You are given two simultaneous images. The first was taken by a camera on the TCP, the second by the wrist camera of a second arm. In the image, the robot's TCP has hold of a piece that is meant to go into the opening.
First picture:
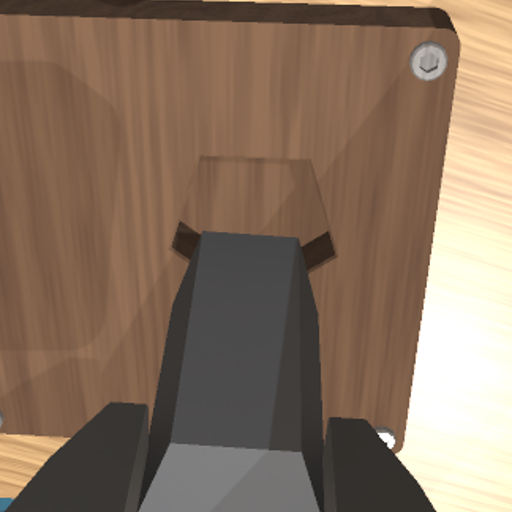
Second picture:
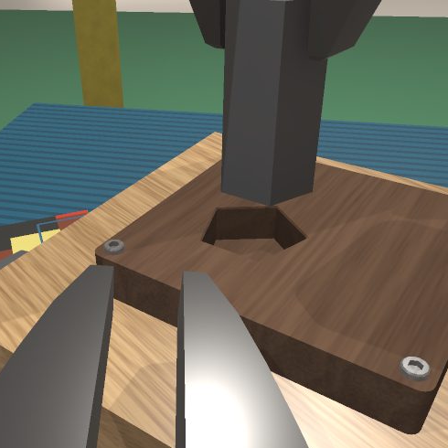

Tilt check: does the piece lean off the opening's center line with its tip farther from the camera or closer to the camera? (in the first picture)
closer
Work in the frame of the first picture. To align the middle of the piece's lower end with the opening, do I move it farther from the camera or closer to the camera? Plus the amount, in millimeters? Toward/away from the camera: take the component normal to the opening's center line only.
7.0 mm closer
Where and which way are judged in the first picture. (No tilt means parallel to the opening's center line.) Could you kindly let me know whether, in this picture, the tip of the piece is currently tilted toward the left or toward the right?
The tip is tilted toward the left.
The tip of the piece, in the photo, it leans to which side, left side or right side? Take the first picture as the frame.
left
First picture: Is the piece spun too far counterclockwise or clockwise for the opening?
Clockwise
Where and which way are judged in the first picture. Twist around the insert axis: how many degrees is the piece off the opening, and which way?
3°, clockwise
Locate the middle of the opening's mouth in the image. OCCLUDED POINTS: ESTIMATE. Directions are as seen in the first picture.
(253, 227)
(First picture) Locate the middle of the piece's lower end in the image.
(246, 289)
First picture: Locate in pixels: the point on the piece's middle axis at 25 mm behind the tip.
(241, 368)
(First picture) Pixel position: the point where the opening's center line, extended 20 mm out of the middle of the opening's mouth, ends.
(245, 274)
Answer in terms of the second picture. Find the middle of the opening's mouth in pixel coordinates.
(251, 229)
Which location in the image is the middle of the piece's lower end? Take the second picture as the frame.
(264, 185)
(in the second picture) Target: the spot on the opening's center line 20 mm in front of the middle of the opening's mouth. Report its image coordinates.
(255, 175)
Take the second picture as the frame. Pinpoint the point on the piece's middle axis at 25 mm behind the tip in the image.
(270, 111)
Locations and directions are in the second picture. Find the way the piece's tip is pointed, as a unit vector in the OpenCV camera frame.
[0.03, 0.87, 0.50]
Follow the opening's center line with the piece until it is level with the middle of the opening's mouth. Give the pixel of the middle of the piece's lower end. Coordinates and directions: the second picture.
(262, 220)
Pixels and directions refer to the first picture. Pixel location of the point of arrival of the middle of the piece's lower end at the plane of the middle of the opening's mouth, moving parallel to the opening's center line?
(251, 258)
